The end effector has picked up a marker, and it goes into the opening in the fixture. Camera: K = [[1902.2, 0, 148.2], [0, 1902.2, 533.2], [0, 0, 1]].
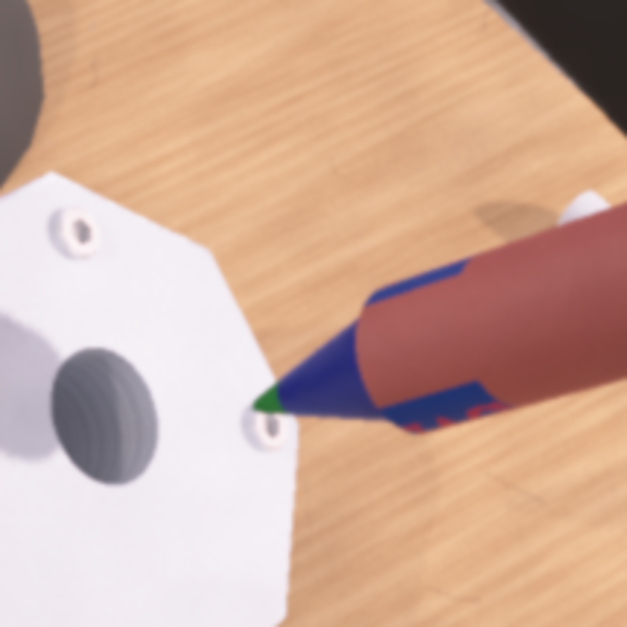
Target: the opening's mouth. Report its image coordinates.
(106, 416)
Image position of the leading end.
(256, 406)
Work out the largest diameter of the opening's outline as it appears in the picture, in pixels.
143
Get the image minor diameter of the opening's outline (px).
104
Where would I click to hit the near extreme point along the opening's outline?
(55, 431)
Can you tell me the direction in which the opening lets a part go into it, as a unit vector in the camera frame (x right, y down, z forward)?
[-0.66, 0.17, 0.73]
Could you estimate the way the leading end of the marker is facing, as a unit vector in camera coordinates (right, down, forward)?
[-0.66, 0.17, 0.73]
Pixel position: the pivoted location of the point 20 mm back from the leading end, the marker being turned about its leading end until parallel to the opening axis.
(399, 362)
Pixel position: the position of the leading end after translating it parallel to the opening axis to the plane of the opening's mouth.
(131, 444)
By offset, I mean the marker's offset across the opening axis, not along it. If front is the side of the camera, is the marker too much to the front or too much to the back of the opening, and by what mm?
Too much to the back, 2.4 mm.
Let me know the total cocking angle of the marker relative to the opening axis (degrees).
0
